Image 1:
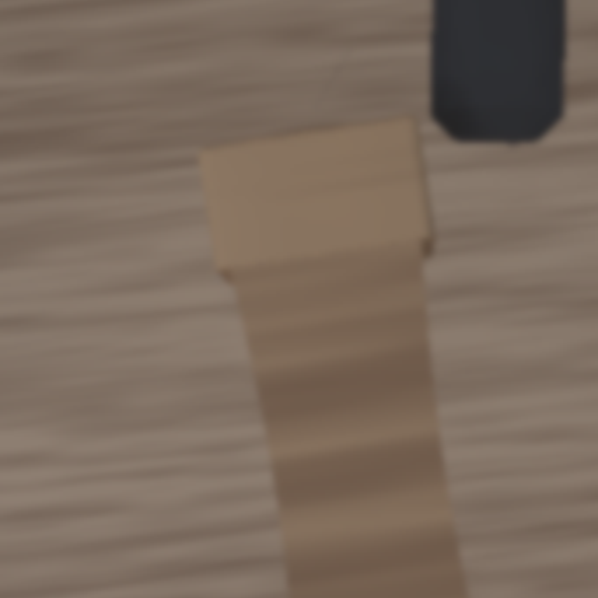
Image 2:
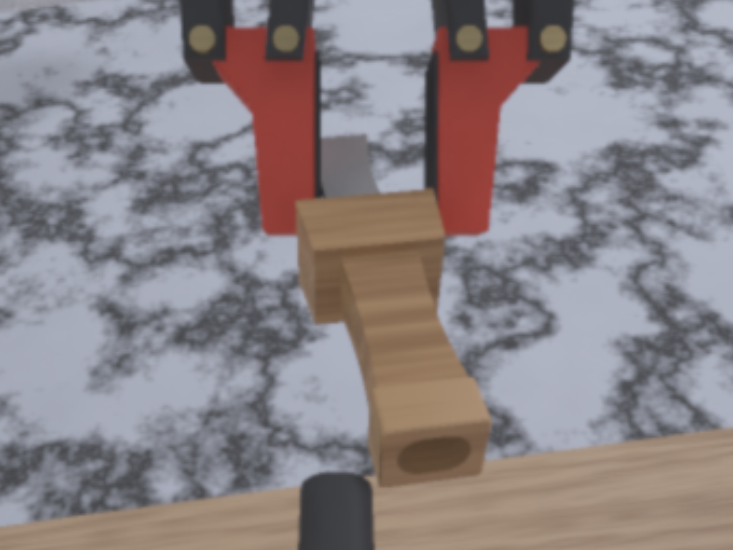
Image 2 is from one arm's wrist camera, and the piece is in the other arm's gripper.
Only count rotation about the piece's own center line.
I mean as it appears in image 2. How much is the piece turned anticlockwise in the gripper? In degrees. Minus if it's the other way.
0
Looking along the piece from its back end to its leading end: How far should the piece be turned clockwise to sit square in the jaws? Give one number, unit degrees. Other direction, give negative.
0
